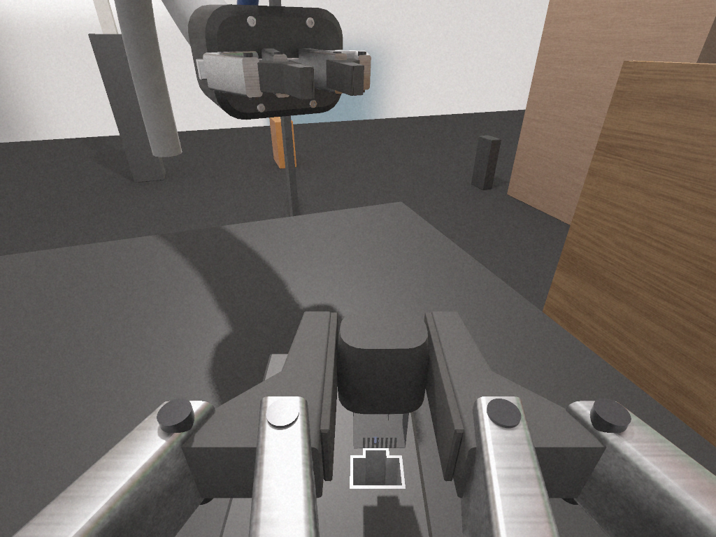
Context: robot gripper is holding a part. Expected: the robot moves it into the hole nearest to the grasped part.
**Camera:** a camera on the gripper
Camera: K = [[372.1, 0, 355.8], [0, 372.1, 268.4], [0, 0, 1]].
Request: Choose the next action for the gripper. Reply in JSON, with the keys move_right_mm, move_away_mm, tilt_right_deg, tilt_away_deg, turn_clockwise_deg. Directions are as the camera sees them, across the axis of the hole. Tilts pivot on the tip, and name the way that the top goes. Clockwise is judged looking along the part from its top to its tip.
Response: {"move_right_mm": 0.0, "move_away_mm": 0.1, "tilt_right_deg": 0, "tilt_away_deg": 0, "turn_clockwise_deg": 0}
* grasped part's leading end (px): (378, 435)
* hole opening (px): (376, 471)
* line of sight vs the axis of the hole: 30 degrees
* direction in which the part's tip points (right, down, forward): [0.00, 0.85, 0.52]
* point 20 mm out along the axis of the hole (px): (379, 420)
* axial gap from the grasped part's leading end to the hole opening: 14.7 mm
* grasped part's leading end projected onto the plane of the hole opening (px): (376, 472)
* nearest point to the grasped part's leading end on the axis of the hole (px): (378, 435)
